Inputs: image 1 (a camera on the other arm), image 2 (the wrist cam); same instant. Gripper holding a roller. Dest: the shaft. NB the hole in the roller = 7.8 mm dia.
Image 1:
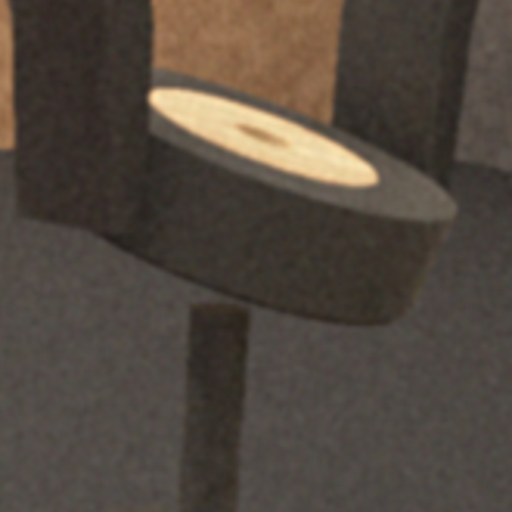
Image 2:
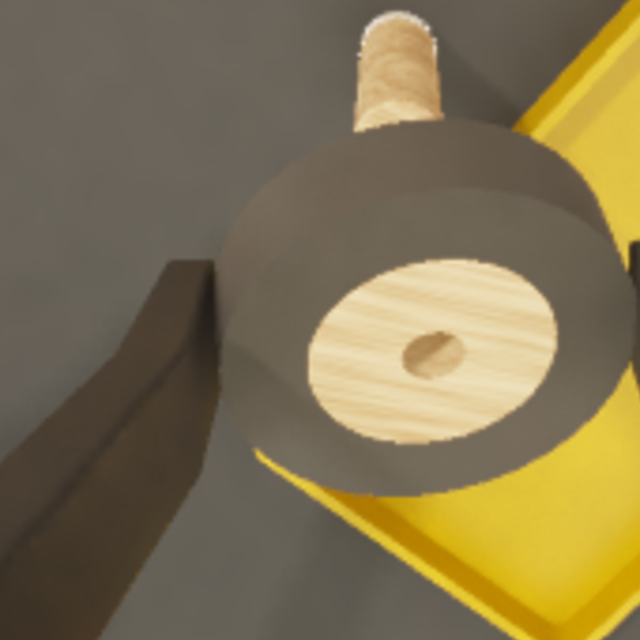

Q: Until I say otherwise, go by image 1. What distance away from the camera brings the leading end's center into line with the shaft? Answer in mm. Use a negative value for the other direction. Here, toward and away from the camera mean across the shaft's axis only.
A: -3.4
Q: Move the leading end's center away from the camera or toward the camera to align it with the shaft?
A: toward
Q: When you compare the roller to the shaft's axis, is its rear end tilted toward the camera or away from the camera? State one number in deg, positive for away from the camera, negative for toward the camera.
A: -6
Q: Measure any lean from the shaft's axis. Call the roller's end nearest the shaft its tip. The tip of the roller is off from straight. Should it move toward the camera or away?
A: toward
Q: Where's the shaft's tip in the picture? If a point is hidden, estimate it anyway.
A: (220, 307)
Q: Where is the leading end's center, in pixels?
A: (220, 238)
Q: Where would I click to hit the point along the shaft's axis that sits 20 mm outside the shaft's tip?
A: (230, 149)
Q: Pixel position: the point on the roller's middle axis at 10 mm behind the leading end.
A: (249, 166)
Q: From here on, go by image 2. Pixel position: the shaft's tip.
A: (399, 270)
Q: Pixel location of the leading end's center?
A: (415, 277)
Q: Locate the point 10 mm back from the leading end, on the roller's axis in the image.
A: (428, 331)
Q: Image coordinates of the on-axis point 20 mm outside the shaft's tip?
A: (399, 339)
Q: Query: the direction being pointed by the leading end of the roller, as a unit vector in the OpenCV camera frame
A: [-0.18, -0.59, 0.79]
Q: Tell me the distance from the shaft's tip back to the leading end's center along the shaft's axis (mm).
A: 8.4 mm
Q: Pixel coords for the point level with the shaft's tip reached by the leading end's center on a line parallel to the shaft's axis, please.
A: (414, 250)
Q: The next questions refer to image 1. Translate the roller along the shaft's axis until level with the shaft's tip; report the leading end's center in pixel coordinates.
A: (215, 302)
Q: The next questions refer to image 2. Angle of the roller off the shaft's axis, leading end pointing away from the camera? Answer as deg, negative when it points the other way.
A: -17
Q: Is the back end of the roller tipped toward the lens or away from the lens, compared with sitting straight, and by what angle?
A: Away from the lens, 17°
